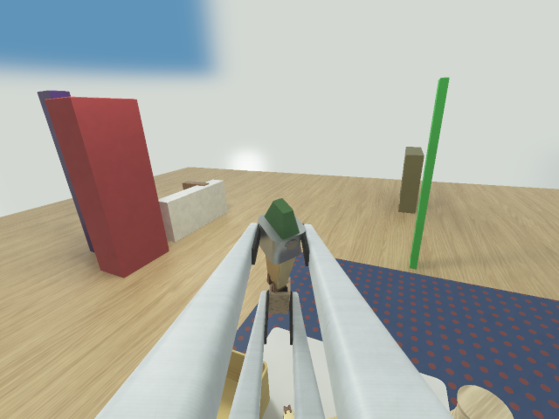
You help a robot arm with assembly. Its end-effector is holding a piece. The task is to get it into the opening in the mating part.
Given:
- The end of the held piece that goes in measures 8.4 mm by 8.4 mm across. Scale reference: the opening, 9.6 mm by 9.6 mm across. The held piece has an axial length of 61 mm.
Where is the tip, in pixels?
(276, 284)
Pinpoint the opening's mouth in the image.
(279, 284)
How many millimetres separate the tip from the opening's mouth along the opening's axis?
1.0 mm
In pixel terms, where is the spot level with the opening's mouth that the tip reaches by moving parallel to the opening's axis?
(276, 285)
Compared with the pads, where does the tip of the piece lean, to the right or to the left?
Left
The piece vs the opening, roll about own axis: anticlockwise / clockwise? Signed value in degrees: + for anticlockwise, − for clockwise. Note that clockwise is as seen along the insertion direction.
+31
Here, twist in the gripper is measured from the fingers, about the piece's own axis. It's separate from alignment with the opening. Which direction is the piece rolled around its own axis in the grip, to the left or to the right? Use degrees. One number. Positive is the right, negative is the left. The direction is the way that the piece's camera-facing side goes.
+31
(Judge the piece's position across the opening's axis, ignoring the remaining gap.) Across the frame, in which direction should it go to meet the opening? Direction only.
right
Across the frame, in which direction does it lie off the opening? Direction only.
left
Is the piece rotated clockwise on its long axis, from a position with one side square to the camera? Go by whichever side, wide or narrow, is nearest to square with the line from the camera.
No
